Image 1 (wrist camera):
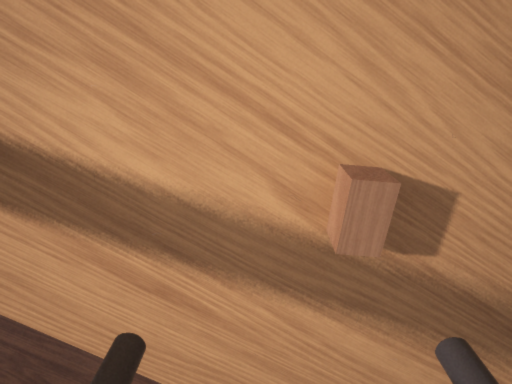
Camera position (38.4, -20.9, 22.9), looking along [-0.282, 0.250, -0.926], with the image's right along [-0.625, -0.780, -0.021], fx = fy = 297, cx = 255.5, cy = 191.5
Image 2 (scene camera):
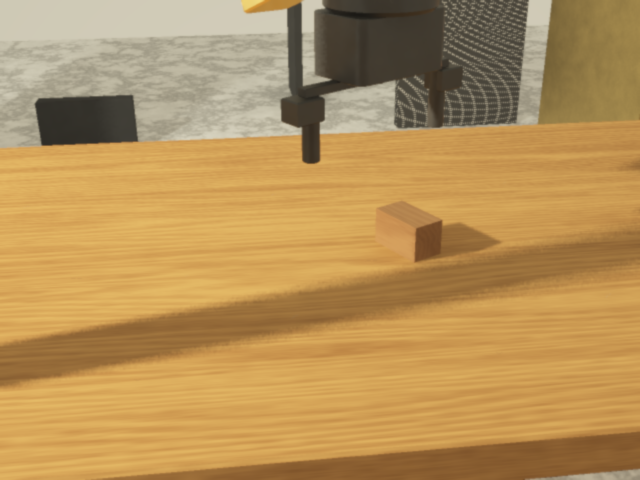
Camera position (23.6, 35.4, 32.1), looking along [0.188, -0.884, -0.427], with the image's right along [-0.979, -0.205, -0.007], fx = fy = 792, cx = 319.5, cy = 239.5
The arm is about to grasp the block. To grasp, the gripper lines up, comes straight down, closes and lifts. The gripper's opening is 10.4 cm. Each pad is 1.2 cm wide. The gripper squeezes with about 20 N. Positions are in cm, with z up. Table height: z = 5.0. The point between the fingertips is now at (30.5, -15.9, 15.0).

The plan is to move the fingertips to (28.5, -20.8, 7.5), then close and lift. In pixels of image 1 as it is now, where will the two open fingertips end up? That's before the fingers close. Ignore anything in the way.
(277, 215) and (459, 216)

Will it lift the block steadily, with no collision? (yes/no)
yes
